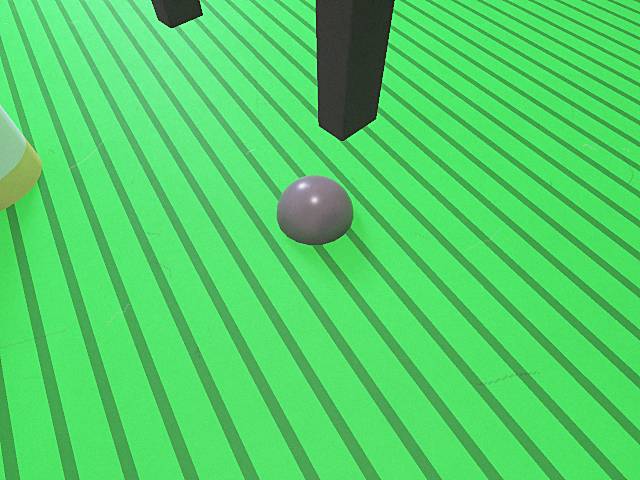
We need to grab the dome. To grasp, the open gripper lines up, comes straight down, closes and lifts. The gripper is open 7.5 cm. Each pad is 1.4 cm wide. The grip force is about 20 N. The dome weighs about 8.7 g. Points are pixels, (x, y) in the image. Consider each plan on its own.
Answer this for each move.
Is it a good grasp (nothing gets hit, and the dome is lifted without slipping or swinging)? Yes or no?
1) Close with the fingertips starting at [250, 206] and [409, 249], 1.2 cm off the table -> No
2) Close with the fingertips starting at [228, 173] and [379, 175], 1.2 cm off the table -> No
